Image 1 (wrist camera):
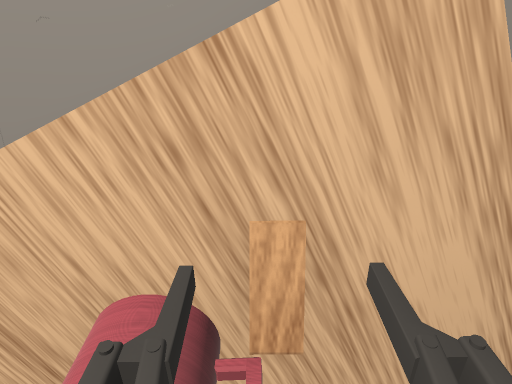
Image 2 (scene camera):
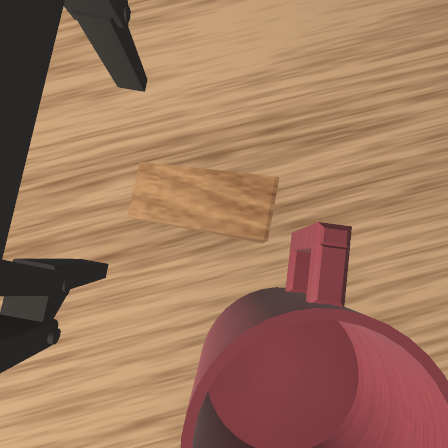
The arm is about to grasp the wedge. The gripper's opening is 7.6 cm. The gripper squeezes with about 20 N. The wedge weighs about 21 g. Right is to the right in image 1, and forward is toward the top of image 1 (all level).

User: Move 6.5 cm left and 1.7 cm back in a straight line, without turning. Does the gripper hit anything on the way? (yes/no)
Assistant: no
